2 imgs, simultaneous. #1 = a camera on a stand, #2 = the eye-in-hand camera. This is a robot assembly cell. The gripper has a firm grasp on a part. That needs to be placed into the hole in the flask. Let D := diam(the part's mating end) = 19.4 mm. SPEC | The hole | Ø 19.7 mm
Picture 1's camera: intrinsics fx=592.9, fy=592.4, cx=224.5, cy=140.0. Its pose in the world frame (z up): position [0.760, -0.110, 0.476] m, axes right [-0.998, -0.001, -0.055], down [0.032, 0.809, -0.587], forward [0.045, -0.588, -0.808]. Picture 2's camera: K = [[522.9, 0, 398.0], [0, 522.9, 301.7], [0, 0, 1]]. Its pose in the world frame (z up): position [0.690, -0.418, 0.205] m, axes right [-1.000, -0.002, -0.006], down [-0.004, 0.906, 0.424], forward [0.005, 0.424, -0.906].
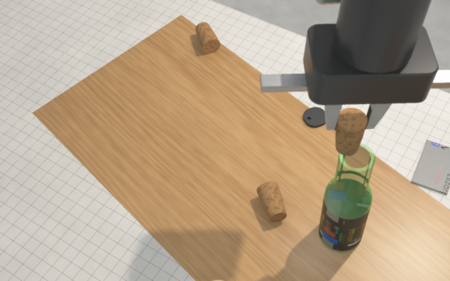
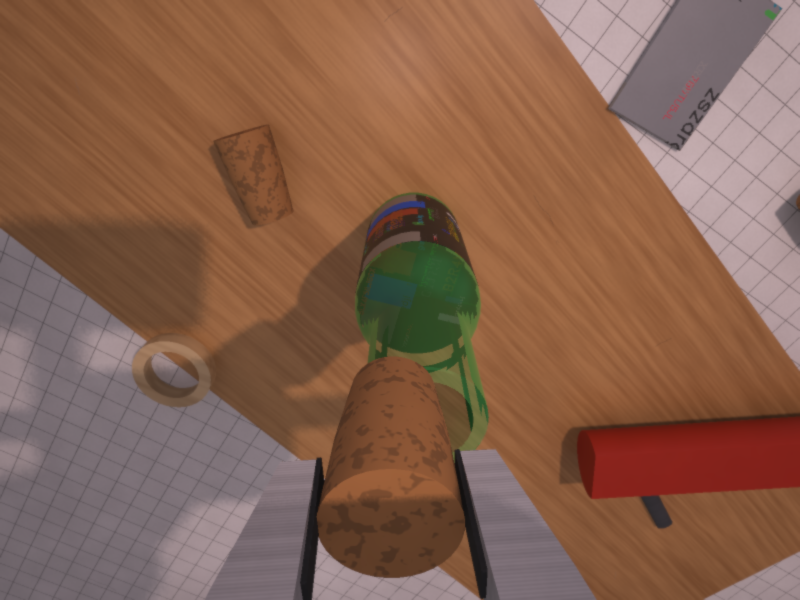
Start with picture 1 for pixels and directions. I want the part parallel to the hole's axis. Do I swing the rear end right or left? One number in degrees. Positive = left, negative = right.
0
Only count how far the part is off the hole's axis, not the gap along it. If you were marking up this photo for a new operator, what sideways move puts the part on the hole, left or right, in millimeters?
Right, 8.4 mm
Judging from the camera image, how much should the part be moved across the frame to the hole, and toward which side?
8.4 mm toward the right
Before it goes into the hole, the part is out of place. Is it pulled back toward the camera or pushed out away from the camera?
Pushed out
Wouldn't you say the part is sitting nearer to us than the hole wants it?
No
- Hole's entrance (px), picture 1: (356, 156)
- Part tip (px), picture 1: (346, 146)
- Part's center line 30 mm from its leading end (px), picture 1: (351, 121)
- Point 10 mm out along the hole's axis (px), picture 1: (358, 148)
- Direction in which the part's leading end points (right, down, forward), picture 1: [0.05, 0.59, 0.80]
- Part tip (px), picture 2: (393, 392)
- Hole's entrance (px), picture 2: (424, 422)
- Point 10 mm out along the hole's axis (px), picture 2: (427, 456)
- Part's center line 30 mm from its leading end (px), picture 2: (390, 514)
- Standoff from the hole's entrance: 1.4 mm
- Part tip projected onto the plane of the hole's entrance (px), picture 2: (393, 388)
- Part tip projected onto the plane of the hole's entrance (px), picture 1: (346, 147)
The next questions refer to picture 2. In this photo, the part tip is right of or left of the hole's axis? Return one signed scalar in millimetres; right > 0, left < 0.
-6.2
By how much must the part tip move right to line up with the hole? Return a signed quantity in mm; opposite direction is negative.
6.2
